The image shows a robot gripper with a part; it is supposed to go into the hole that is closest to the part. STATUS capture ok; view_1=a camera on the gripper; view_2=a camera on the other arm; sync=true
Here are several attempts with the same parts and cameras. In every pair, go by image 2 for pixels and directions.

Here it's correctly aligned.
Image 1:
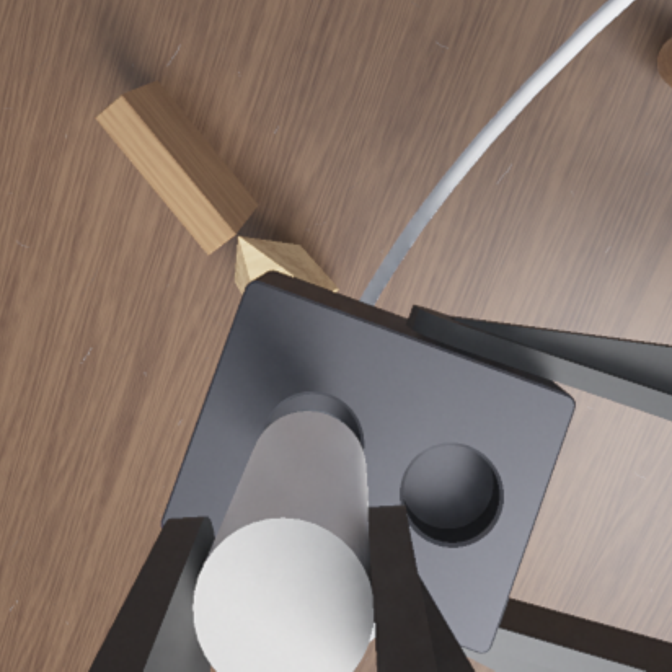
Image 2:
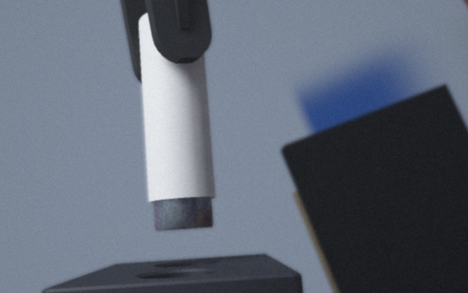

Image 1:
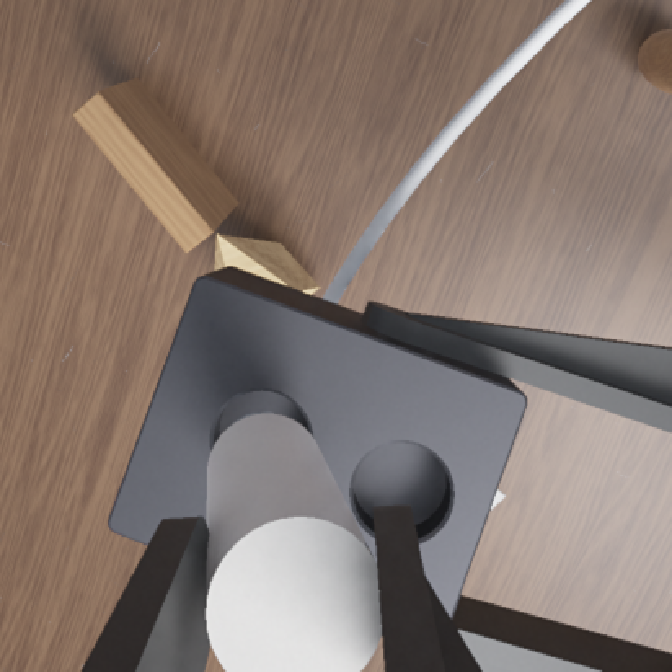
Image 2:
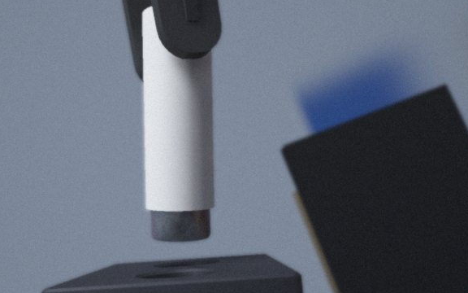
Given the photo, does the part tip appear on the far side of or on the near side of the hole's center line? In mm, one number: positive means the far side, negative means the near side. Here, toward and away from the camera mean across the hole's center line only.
-1.3
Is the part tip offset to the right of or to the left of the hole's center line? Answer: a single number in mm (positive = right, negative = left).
-1.1
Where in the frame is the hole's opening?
(186, 263)
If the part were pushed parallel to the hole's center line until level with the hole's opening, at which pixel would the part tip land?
(182, 264)
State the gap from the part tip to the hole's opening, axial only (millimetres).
7.4

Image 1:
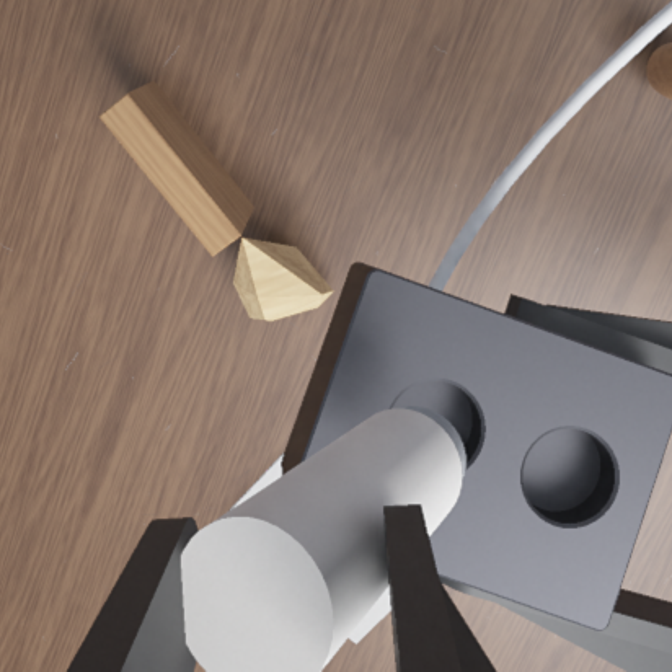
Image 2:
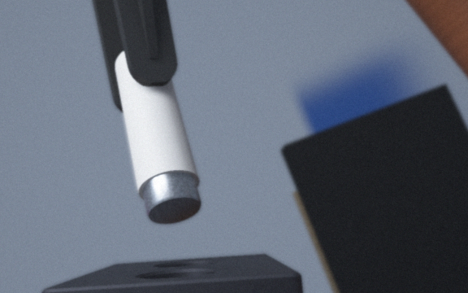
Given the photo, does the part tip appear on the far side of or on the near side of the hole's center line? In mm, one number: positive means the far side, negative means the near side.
5.2
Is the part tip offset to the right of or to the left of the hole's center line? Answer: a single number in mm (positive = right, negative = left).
-2.4
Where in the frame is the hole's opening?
(186, 263)
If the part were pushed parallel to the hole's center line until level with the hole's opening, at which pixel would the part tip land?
(178, 262)
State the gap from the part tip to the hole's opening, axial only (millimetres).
14.9

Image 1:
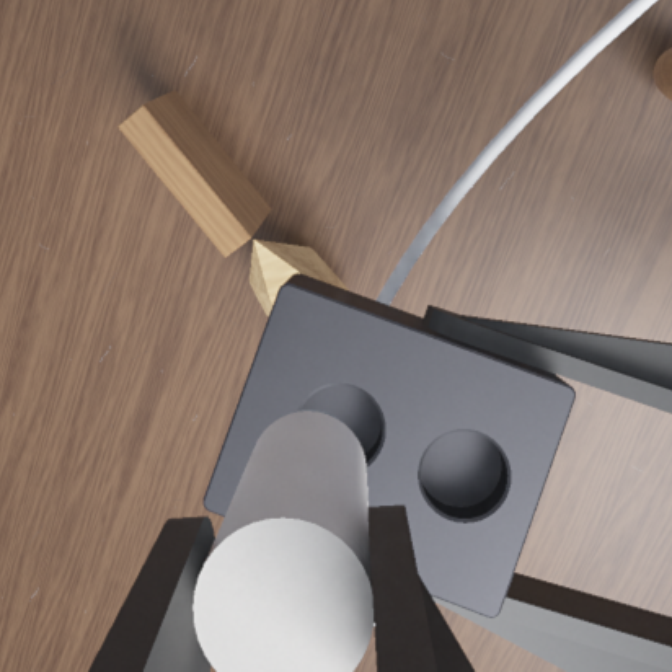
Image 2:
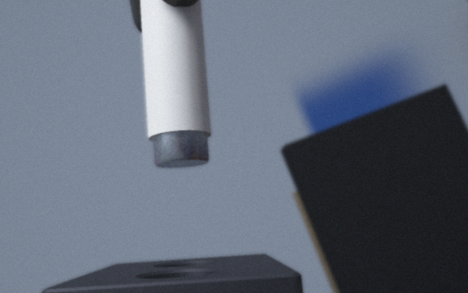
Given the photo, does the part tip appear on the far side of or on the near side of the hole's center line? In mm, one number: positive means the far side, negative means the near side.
5.0
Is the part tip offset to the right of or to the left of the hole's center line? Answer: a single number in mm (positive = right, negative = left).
0.5
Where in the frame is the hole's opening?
(186, 263)
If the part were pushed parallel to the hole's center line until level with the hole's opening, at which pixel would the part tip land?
(188, 262)
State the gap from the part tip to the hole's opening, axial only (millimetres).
28.8
